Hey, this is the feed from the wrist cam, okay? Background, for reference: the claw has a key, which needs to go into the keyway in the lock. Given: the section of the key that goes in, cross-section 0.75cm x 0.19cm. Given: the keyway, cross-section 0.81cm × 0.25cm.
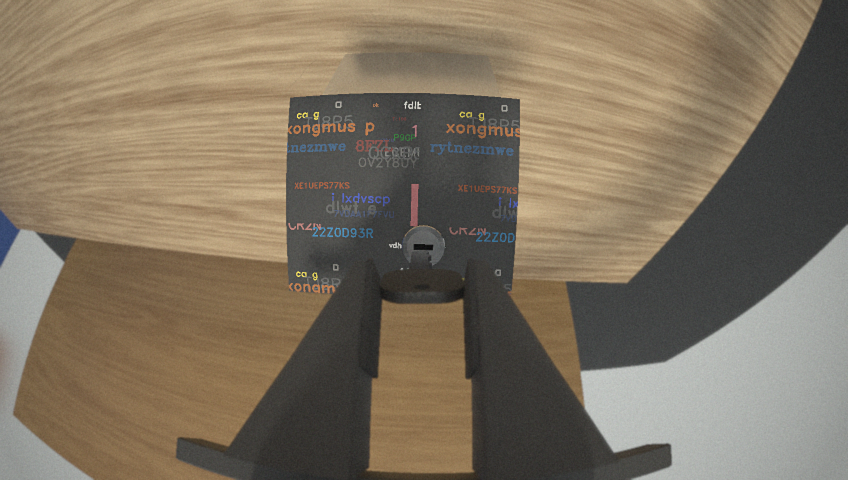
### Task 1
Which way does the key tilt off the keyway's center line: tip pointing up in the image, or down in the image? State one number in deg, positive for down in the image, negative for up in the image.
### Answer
-1.2
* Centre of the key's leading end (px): (422, 252)
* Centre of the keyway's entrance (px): (423, 247)
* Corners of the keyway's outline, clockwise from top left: (413, 243), (433, 244), (433, 250), (413, 249)
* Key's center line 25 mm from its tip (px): (422, 269)
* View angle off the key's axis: 11.8°
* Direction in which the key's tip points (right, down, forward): [-0.01, -0.17, 0.99]

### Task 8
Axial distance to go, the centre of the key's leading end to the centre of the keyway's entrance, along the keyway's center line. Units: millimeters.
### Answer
Hard to tell from nearly end-on: roughly 11 to 25 mm. A look from the side would settle it.
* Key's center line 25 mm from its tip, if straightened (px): (420, 268)
